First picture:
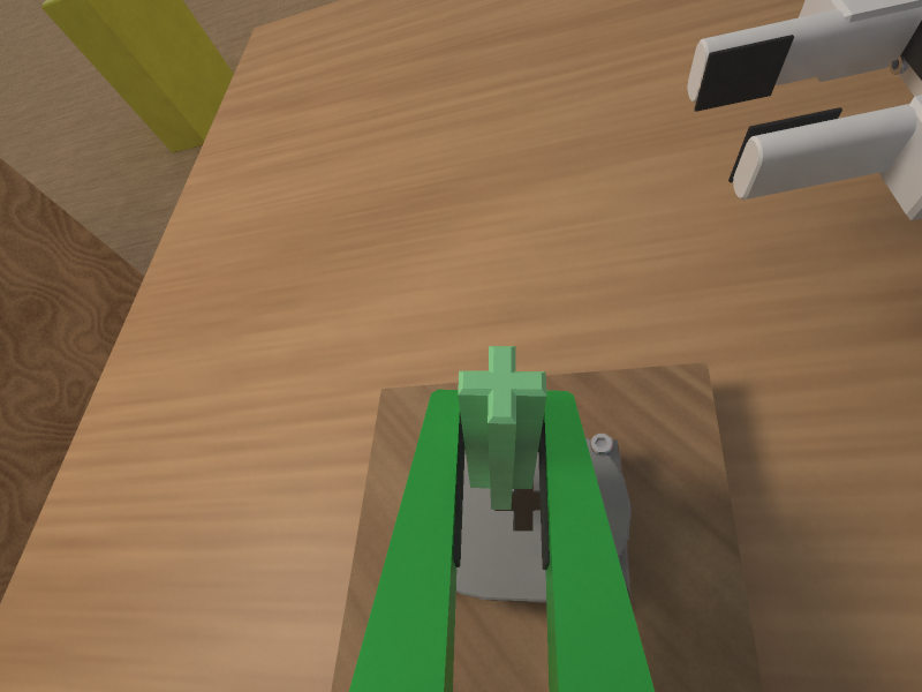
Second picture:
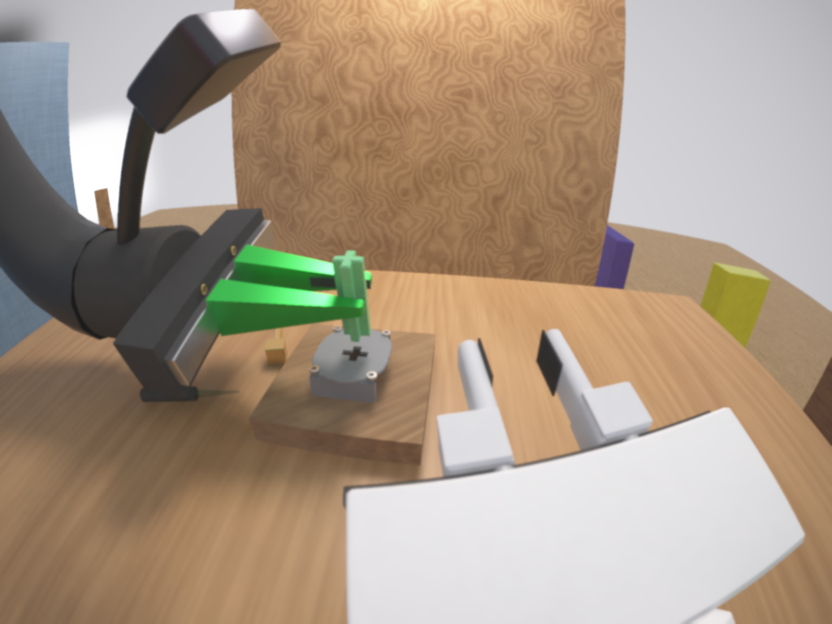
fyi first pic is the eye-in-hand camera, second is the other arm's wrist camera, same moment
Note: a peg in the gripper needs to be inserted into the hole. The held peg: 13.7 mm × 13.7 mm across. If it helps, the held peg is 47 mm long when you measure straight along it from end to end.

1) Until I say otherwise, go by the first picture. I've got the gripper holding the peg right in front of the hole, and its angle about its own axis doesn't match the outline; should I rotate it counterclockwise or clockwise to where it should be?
Rotate it 2.1° clockwise.
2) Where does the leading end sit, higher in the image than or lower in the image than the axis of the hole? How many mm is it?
1.7 mm higher
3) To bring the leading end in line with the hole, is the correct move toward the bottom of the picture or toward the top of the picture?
Down
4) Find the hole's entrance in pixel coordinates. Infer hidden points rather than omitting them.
[523, 500]
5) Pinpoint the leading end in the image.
[501, 480]
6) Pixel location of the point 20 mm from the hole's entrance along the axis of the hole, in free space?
[503, 472]
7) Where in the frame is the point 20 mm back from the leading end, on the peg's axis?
[501, 447]
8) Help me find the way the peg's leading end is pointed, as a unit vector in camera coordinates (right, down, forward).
[0.06, 0.52, 0.85]
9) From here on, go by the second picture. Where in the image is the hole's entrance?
[354, 353]
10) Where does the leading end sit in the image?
[357, 333]
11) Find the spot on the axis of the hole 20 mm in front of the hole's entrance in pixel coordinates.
[352, 320]
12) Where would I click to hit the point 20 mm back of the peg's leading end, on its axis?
[353, 304]
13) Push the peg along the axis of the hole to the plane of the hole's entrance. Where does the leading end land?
[358, 350]
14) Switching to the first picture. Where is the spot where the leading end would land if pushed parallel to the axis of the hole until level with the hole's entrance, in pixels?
[512, 495]
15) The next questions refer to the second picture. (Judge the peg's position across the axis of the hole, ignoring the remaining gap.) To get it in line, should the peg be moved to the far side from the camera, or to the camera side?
To the camera side, 2.3 mm.
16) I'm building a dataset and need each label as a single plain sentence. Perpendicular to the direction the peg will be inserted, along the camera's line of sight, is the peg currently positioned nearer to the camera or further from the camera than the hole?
It is positioned further from the camera.
